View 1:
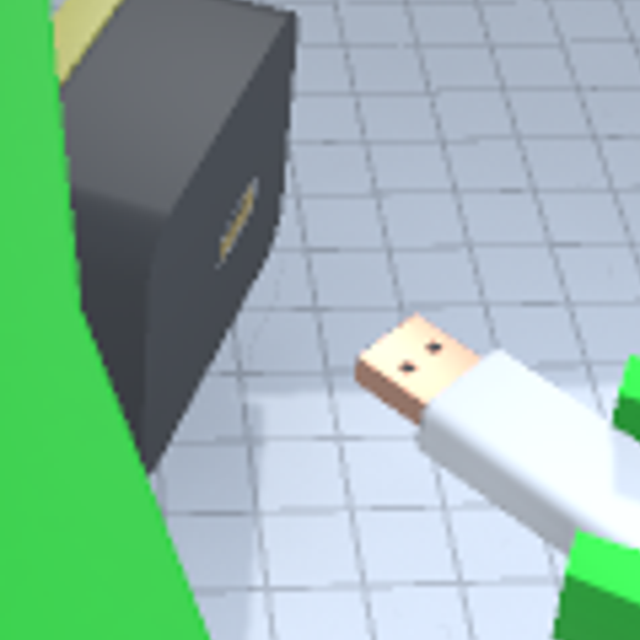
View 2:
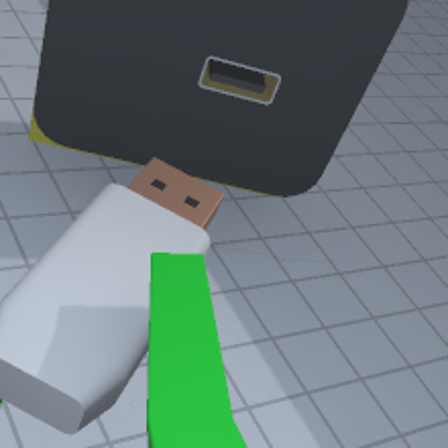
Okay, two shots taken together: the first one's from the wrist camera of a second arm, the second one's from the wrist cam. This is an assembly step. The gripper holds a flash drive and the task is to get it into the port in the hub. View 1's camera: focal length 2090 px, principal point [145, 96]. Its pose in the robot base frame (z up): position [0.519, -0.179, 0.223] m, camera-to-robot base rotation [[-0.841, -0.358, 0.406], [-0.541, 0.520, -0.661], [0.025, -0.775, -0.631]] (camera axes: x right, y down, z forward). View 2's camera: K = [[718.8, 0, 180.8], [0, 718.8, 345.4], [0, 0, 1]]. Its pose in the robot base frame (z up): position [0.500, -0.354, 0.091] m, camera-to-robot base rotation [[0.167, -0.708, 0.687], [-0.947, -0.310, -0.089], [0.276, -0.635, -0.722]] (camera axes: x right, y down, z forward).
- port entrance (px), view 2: [239, 81]
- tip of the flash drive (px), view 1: [384, 346]
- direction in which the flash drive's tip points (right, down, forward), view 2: [0.37, -0.63, 0.68]

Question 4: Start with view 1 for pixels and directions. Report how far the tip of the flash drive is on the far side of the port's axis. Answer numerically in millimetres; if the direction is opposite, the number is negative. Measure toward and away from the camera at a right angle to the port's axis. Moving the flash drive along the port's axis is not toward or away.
-1.1

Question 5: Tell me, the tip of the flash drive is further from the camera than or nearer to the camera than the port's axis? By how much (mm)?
nearer, 1.1 mm
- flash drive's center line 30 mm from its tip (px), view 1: [573, 477]
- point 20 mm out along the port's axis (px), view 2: [248, 149]
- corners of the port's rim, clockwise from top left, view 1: [254, 179], [252, 206], [220, 264], [221, 237]

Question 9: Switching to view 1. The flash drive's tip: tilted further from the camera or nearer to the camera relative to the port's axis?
further

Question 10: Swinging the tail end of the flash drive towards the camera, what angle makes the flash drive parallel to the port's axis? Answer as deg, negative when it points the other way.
-16
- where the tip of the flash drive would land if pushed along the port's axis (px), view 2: [183, 103]
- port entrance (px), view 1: [237, 221]

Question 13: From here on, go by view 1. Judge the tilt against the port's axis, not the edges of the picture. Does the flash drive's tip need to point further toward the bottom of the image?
Yes

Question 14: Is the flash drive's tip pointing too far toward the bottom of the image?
No
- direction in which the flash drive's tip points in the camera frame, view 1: [-0.71, -0.47, 0.53]
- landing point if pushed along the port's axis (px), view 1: [213, 294]
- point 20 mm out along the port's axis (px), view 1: [381, 263]
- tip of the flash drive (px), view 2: [185, 186]
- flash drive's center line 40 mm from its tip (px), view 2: [55, 358]
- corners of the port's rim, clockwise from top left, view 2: [209, 57], [279, 77], [269, 102], [200, 84]

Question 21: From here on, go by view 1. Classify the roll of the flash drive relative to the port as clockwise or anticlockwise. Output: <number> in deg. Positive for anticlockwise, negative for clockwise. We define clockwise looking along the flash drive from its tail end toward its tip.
-2

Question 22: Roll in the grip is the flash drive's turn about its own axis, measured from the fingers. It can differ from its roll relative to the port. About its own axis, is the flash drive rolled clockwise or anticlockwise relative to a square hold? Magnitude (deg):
clockwise, 18°

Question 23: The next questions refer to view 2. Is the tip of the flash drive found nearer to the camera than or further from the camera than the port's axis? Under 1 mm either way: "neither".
further

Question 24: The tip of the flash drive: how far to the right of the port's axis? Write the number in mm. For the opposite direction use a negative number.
-9.8

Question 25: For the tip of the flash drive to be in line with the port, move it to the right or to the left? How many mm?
right, 9.8 mm
